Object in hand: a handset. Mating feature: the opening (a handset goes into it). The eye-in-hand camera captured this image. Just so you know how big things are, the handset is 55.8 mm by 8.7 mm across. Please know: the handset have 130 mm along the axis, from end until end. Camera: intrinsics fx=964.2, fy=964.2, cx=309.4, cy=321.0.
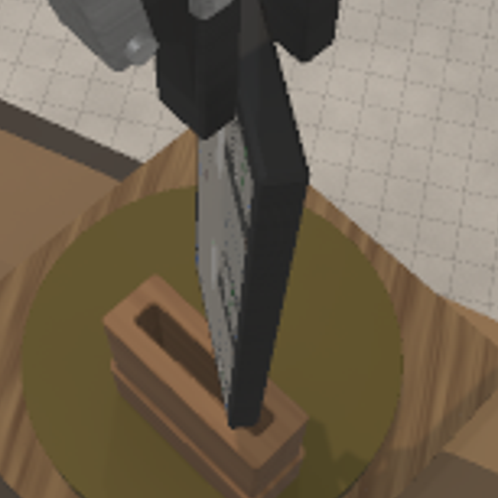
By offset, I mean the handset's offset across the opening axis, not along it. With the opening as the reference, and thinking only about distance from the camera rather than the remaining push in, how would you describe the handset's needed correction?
Further from the camera

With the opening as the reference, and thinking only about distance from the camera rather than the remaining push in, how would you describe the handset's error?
Closer to the camera than the target

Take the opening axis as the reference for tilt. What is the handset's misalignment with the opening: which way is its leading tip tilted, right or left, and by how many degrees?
Left, 2.0 degrees

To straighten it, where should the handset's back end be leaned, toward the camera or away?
It should be leaned toward the camera.

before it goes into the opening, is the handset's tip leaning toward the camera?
yes

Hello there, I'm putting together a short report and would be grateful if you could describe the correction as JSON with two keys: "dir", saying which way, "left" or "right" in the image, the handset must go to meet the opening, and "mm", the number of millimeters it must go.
{"dir": "left", "mm": 7}

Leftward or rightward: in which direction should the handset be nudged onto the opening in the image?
Leftward

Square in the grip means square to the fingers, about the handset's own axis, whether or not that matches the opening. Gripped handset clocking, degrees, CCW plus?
-32.0°

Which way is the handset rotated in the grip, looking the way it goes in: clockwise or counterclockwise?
clockwise

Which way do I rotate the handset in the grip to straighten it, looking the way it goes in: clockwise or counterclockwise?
counterclockwise

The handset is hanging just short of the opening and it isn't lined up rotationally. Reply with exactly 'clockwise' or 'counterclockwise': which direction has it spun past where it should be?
clockwise

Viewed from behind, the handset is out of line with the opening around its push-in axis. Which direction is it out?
Clockwise
